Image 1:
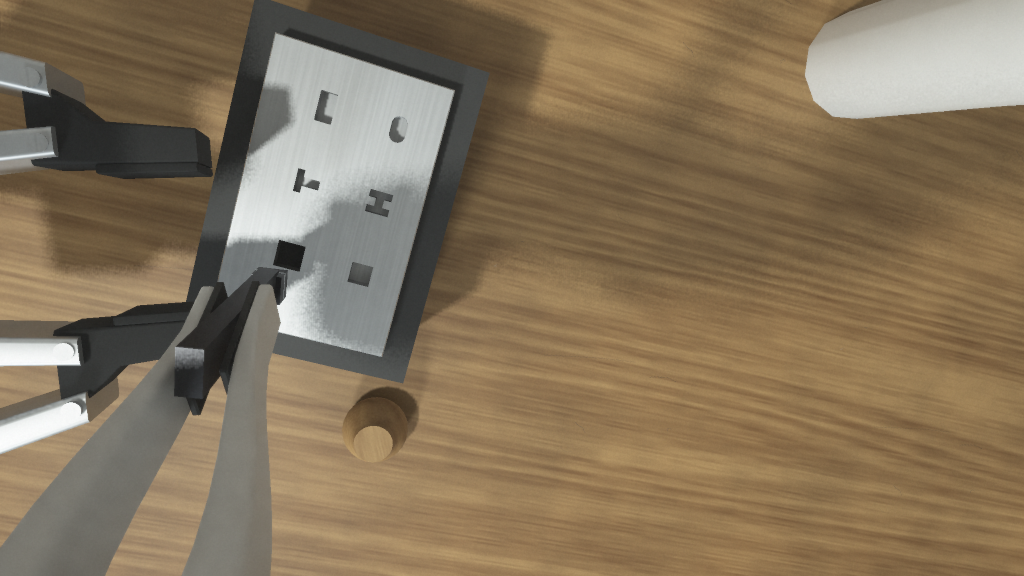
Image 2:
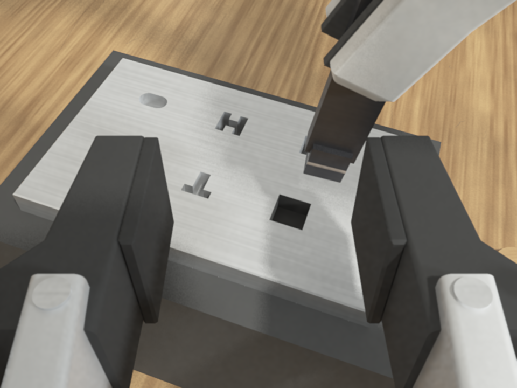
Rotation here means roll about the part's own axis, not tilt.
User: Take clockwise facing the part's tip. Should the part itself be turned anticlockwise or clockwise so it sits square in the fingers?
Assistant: clockwise

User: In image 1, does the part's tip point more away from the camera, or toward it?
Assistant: away
